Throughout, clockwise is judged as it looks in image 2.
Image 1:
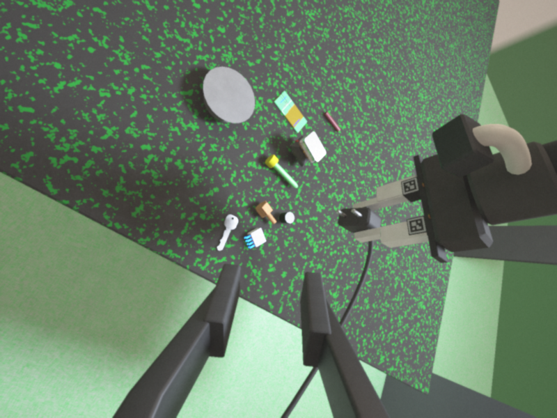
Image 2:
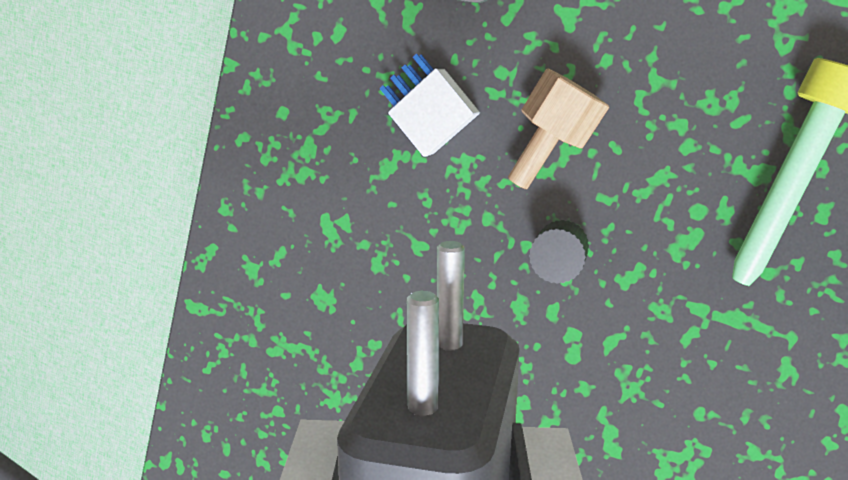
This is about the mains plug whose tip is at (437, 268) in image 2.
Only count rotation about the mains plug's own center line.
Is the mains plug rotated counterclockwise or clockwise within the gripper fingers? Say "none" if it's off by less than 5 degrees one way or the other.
Clockwise
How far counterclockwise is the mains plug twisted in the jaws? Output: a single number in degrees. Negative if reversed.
-12
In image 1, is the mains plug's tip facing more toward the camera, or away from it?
Toward
